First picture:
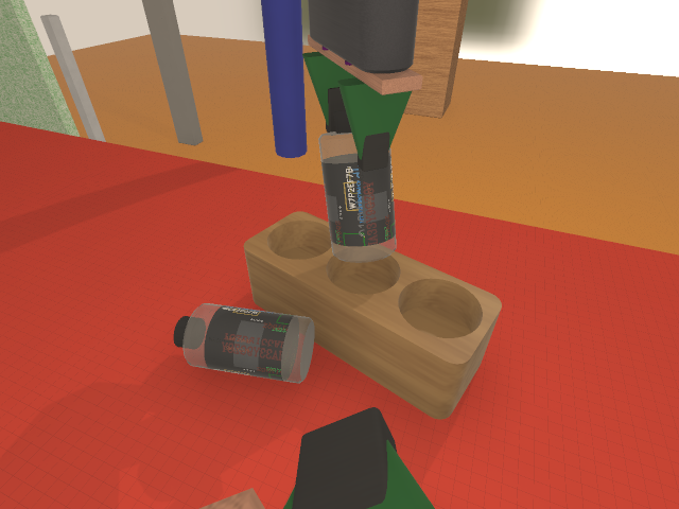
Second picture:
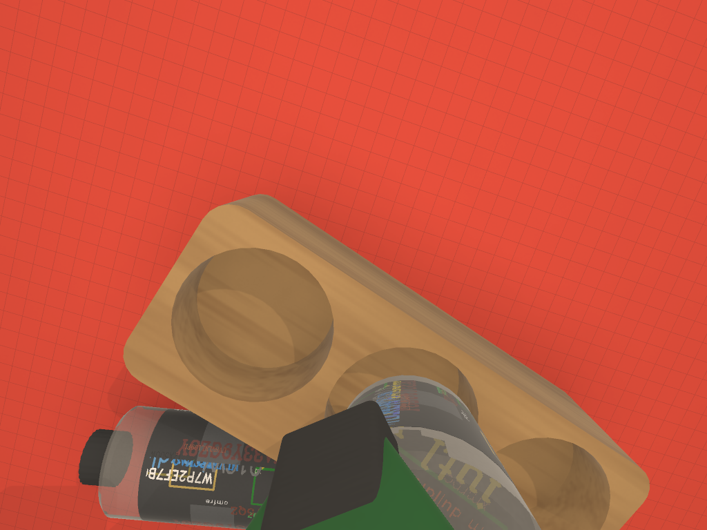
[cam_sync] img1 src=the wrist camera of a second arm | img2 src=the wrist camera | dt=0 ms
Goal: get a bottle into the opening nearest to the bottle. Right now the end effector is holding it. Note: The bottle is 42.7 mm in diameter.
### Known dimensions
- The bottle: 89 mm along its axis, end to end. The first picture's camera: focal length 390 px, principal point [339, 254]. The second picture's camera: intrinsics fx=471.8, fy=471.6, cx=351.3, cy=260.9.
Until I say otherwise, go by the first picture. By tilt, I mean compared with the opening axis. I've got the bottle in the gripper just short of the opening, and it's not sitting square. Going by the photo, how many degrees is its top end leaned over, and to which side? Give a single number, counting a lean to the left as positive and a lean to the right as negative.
8°
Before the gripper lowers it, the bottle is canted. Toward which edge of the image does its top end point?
Left
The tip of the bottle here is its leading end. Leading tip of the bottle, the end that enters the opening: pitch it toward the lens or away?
Away
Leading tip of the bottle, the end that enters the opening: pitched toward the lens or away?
Toward the lens
